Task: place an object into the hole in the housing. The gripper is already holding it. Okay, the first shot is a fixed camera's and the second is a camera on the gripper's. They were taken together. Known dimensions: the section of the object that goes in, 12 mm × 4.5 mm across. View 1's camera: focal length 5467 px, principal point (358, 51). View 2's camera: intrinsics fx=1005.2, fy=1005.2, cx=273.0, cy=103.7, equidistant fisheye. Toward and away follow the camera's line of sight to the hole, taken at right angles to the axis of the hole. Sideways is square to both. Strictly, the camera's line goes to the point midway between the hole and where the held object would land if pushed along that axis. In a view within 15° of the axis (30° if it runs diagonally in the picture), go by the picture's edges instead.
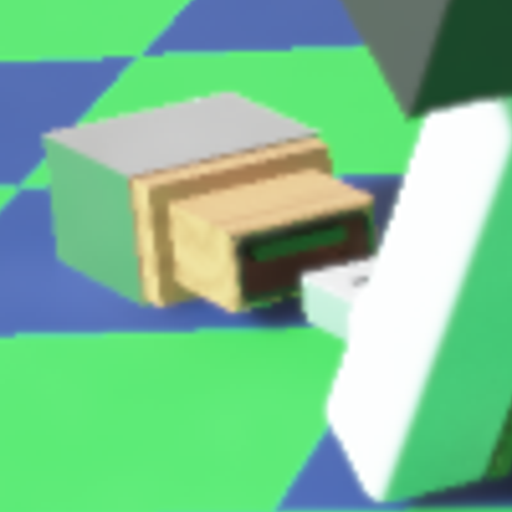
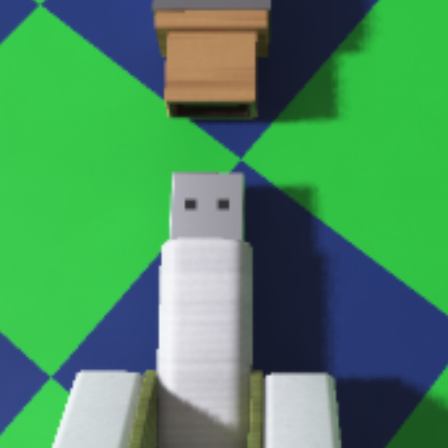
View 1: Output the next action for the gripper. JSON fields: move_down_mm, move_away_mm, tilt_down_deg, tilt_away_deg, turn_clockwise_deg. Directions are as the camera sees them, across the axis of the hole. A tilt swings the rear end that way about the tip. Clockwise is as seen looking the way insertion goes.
{"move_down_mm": -0.1, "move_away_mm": 0.1, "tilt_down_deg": 0, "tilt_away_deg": 0, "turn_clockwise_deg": 0}
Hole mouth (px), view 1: (305, 255)
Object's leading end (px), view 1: (361, 284)
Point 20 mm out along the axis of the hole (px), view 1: (401, 303)
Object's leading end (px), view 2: (208, 176)
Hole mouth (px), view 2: (210, 110)
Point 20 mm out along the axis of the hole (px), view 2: (208, 221)
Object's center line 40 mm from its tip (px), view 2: (204, 415)
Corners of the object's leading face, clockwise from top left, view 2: (171, 171), (244, 172), (244, 180), (174, 180)
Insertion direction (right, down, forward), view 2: [0.00, -0.92, 0.40]
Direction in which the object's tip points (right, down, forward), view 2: [0.00, -0.92, 0.40]
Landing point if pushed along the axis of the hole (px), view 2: (210, 110)
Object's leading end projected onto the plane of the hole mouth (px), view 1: (304, 255)
